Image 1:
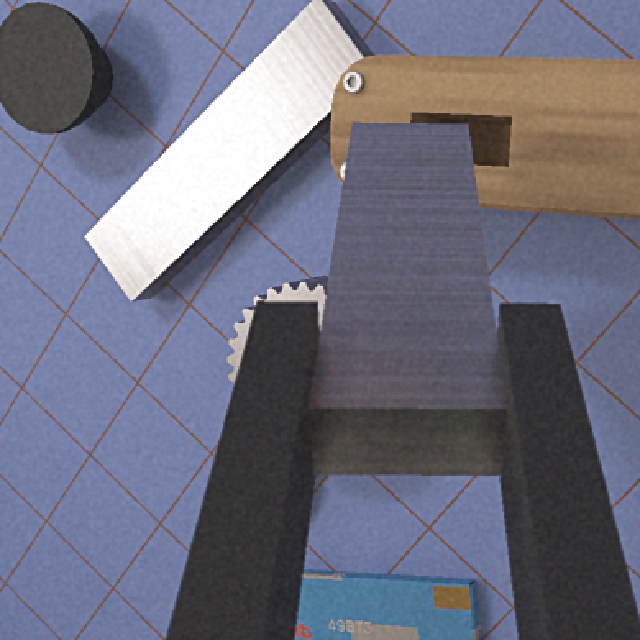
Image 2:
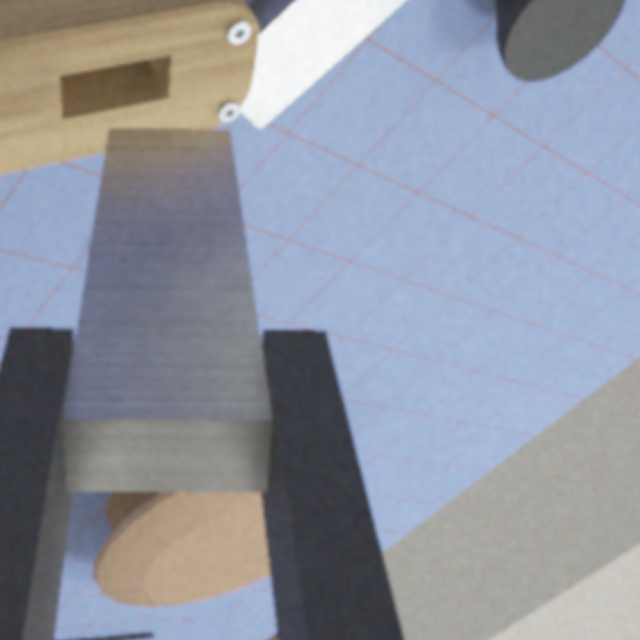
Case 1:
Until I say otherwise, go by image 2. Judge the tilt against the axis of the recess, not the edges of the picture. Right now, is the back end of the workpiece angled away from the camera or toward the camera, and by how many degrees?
Toward the camera, 29 degrees
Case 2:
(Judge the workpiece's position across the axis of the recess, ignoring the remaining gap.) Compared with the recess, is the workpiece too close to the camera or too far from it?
Too close
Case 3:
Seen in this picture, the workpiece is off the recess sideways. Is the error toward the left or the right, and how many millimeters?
Toward the right, 2.8 mm
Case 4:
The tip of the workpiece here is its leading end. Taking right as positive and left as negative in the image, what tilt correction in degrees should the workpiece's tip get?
-10°
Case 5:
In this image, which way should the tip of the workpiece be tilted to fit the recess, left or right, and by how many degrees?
Left, 10 degrees
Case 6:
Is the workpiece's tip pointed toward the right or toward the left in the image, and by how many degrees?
Toward the right, 10°
